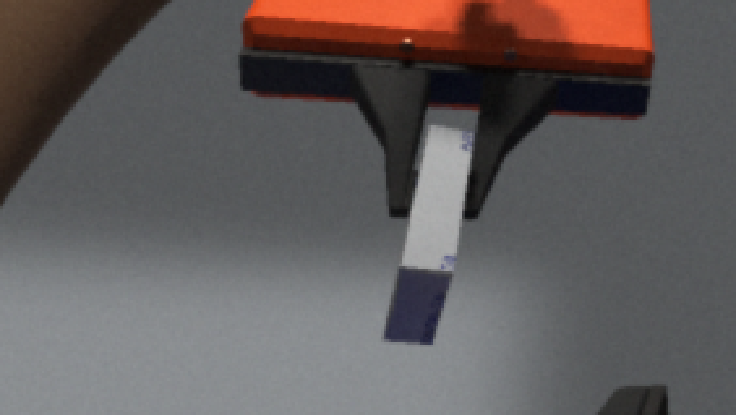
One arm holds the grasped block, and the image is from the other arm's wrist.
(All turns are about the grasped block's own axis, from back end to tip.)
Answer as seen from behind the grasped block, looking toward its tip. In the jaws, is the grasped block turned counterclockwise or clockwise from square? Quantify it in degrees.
Counterclockwise, 9°
